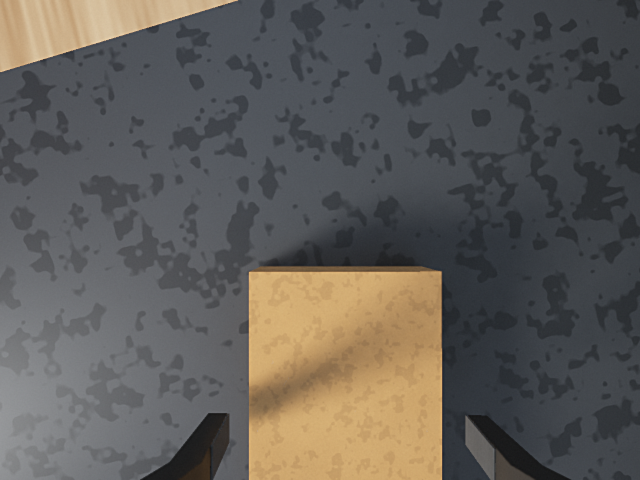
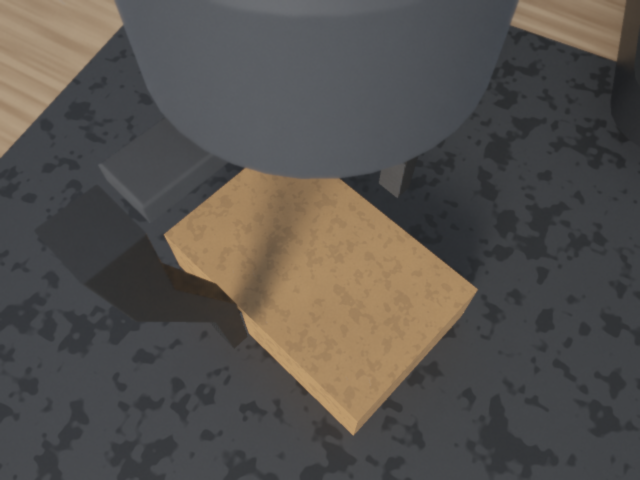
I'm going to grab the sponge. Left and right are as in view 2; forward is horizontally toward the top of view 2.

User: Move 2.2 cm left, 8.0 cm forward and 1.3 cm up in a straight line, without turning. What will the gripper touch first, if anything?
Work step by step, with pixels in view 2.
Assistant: Path of the gripper's tip: [318, 254] to [263, 59]
Height above the table: 3.4 cm to 4.6 cm
Nothing is in the way.
Answer: Nothing
